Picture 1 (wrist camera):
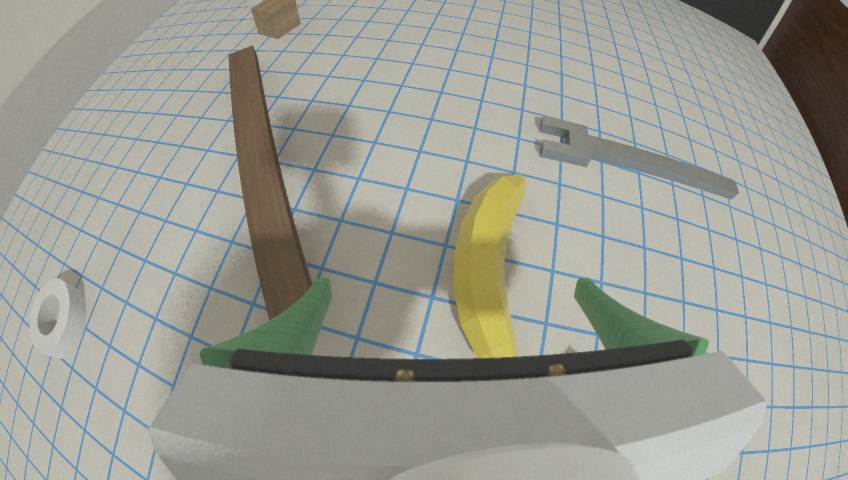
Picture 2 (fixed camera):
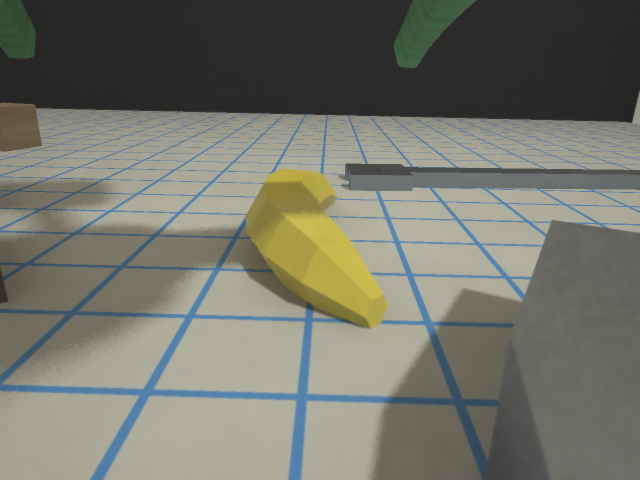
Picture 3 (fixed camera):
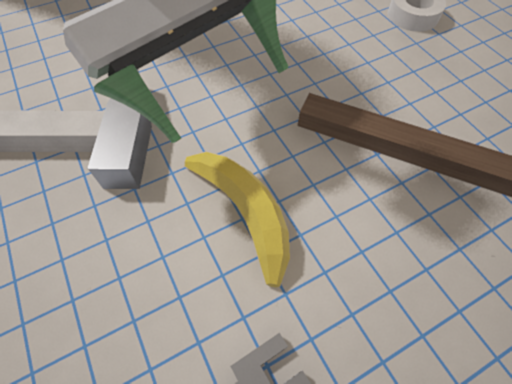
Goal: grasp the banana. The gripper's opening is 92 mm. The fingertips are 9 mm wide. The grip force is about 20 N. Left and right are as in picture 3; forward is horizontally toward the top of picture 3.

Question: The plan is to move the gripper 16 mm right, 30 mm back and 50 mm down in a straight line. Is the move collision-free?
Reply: Yes.
